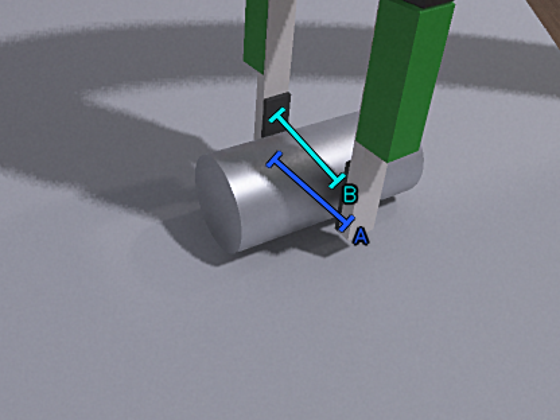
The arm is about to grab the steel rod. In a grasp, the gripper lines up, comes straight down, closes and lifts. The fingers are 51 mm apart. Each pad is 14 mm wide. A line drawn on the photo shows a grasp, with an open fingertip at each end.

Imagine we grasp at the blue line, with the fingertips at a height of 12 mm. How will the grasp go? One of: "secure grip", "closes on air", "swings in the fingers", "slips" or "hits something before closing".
secure grip
